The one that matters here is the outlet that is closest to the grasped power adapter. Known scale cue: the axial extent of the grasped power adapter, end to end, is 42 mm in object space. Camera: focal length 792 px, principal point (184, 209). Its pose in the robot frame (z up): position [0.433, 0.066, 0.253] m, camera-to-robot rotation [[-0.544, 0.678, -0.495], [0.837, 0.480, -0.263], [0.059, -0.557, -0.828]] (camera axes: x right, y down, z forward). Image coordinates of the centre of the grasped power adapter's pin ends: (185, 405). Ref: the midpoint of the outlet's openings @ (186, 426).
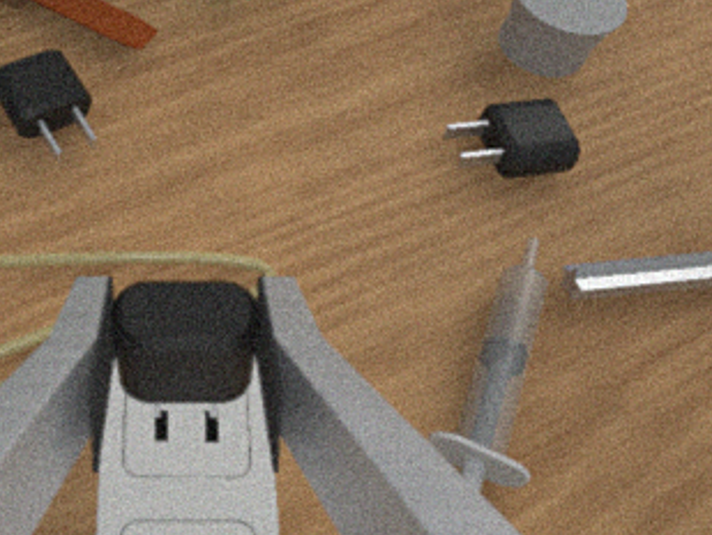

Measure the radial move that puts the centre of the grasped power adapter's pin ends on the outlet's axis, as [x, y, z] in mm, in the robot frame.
[-3.2, 0.0, 0.0]
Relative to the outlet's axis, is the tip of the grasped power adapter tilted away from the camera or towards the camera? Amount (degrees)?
towards, 4°
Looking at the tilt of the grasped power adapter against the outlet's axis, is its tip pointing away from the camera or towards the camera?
towards
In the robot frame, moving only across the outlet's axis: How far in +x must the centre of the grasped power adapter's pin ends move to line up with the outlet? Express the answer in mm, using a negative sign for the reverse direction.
-3.2
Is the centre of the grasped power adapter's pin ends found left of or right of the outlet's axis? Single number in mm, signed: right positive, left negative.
-1.2
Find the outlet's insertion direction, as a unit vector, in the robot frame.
[0.00, 0.00, -1.00]
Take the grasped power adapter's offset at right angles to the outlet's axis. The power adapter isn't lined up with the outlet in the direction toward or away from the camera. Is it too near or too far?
Too near
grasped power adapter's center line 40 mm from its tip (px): (185, 313)
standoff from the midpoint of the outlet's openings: 22.4 mm
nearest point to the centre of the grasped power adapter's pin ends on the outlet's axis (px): (192, 393)
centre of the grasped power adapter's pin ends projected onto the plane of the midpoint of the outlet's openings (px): (179, 436)
